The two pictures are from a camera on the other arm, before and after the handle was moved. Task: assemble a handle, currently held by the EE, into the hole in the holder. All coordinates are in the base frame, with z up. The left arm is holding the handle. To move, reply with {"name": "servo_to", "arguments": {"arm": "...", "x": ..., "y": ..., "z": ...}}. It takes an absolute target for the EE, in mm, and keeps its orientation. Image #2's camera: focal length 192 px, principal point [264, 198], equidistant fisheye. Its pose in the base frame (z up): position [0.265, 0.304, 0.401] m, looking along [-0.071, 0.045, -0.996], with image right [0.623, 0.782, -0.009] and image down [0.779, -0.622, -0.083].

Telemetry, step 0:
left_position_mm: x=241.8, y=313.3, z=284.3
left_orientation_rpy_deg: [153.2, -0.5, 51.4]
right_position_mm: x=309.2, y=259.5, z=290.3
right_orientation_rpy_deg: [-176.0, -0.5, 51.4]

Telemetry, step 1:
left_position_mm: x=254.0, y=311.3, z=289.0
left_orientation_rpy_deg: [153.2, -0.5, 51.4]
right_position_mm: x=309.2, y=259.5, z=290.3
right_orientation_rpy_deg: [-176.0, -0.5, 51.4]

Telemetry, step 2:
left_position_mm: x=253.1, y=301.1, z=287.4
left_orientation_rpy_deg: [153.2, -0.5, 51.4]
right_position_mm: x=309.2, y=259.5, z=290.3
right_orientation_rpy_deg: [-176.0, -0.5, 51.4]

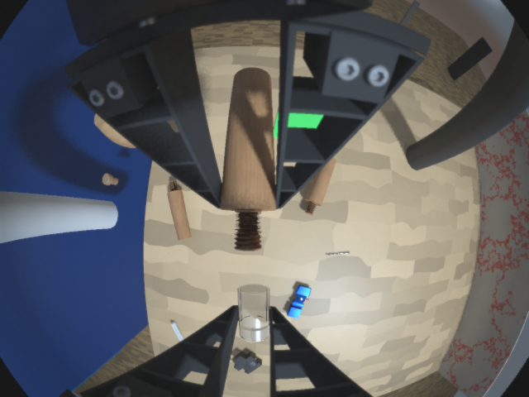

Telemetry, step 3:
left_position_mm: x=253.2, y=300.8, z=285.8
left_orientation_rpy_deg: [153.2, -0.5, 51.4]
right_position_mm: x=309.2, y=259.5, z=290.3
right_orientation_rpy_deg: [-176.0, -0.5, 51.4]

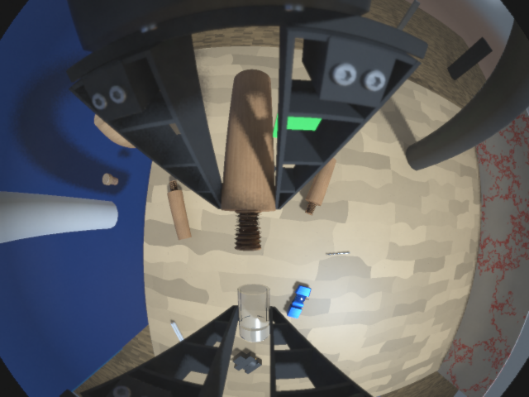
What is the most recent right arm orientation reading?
[-176.0, -0.5, 51.4]

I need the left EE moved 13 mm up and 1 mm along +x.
{"name": "servo_to", "arguments": {"arm": "left", "x": 254.2, "y": 300.8, "z": 298.8}}
